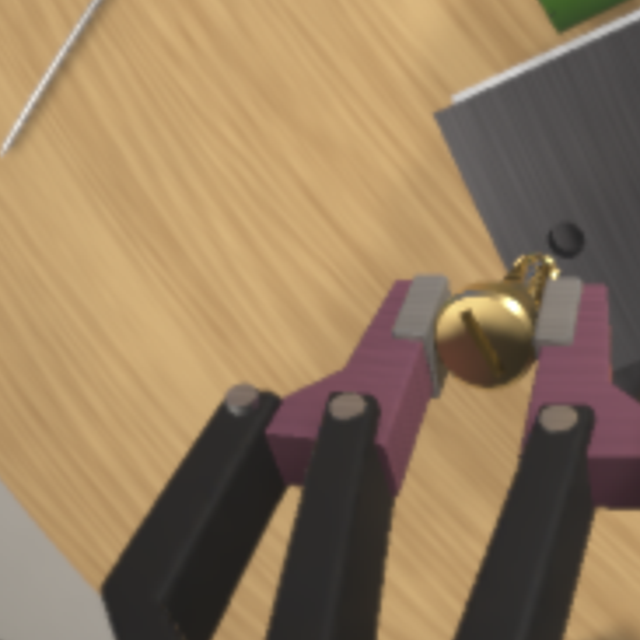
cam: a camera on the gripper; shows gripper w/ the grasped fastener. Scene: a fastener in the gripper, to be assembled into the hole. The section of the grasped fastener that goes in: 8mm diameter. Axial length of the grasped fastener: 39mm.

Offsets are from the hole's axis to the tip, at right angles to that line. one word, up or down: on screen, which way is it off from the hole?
up
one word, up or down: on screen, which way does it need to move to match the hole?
down
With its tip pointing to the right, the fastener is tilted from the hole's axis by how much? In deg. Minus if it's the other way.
2
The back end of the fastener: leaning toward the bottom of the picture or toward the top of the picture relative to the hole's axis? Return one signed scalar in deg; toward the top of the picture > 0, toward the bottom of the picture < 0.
0
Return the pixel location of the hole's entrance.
(566, 240)
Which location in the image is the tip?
(536, 274)
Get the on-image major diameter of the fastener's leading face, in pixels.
43 px
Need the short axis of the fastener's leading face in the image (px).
40 px
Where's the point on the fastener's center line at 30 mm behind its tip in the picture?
(496, 324)
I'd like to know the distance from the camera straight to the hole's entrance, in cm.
21.3 cm
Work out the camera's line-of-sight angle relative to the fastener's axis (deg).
19 degrees
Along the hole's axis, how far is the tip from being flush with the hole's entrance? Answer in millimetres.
Can't tell exactly at this size: probably 35 to 58 mm. A closer look would help.
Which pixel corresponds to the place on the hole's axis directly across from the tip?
(535, 292)
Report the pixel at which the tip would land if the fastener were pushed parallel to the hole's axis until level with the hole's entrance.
(567, 225)
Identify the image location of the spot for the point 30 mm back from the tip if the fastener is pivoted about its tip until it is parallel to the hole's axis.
(504, 325)
